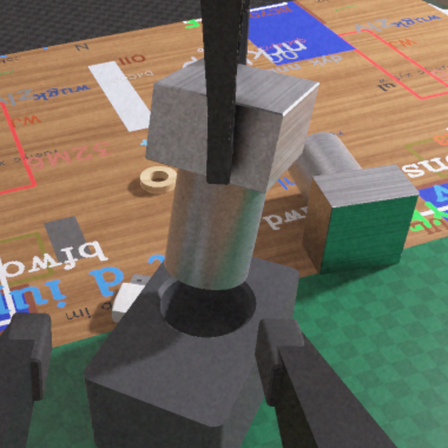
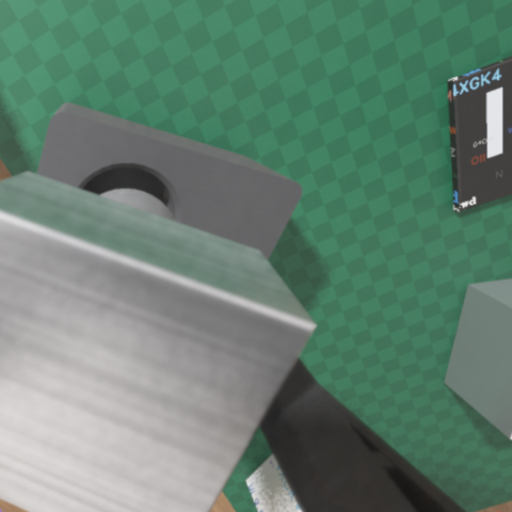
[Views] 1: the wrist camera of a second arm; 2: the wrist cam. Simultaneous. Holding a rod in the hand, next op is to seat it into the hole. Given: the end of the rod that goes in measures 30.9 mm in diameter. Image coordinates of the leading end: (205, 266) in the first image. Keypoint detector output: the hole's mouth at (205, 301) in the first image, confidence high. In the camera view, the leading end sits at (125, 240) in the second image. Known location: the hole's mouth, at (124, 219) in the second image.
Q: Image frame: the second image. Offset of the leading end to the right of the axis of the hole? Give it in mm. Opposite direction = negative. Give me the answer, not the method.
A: -1.2

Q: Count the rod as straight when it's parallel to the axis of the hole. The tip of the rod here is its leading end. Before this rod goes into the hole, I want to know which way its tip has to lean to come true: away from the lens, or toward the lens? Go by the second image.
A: Toward the lens

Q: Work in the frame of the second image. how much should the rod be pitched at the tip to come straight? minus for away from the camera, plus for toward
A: +9.4°

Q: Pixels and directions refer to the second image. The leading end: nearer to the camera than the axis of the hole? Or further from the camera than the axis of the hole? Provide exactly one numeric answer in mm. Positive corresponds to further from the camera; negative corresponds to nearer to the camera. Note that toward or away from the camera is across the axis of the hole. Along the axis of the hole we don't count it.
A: 0.0
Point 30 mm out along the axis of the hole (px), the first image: (207, 239)
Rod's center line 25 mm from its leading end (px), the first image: (217, 204)
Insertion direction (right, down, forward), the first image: [0.05, 0.71, 0.70]
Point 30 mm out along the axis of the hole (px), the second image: (135, 261)
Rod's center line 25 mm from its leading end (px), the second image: (115, 273)
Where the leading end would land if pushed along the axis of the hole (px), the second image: (120, 220)
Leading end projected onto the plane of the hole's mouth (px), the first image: (204, 298)

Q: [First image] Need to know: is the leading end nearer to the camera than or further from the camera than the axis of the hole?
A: Further
